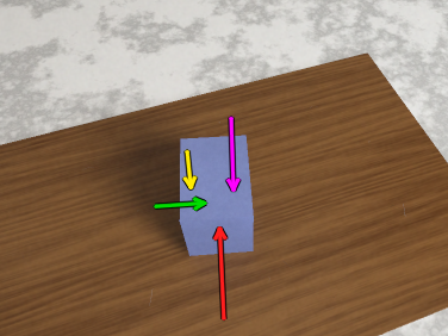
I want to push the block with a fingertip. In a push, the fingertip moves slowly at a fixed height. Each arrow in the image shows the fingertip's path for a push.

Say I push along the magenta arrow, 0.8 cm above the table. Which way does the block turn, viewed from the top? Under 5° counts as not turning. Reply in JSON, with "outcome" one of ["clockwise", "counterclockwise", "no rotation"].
{"outcome": "clockwise"}
